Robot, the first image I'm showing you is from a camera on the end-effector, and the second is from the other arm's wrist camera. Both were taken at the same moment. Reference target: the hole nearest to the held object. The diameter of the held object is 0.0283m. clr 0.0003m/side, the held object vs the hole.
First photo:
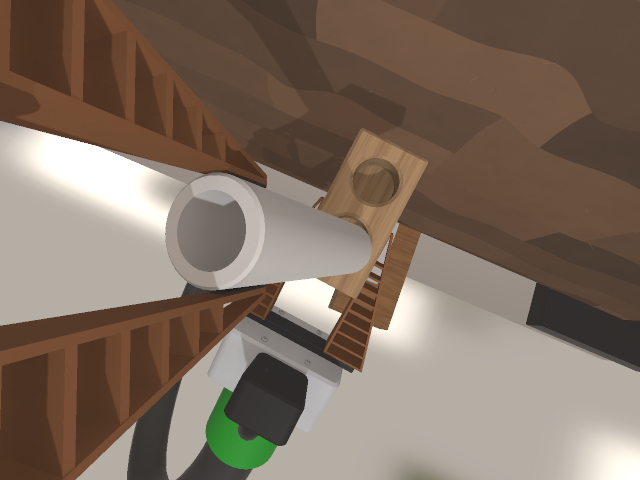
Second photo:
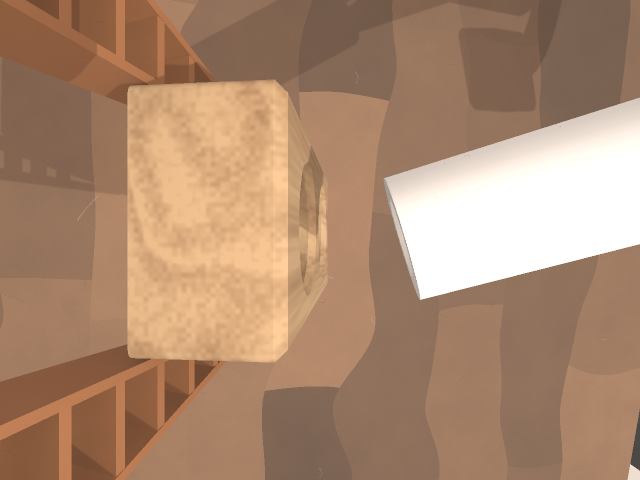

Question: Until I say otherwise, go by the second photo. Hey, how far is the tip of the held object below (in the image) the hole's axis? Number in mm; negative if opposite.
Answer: 2.5
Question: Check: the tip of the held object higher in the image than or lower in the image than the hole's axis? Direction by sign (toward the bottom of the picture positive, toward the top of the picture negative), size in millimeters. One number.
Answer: 2.5
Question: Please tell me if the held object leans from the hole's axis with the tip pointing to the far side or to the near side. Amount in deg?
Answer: far side, 4.3°
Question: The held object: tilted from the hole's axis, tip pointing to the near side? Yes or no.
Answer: no
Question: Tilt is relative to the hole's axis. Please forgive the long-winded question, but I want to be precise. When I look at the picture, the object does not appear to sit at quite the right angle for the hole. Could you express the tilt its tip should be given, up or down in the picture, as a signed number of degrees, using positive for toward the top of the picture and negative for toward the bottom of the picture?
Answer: +16.3°
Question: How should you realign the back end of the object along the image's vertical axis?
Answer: Tilt it down
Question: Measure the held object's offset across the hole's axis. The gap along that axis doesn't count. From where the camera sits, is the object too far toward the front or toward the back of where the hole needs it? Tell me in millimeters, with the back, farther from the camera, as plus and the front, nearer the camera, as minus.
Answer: -4.8 mm
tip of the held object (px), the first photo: [346, 248]
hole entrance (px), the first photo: [345, 238]
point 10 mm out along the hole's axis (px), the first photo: [346, 238]
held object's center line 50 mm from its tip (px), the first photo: [315, 244]
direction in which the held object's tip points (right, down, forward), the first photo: [0.33, 0.06, 0.94]
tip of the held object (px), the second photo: [401, 238]
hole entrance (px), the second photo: [309, 228]
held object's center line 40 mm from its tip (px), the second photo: [590, 184]
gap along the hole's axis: 21.6 mm
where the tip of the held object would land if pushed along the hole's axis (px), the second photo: [306, 238]
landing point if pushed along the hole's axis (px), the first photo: [346, 247]
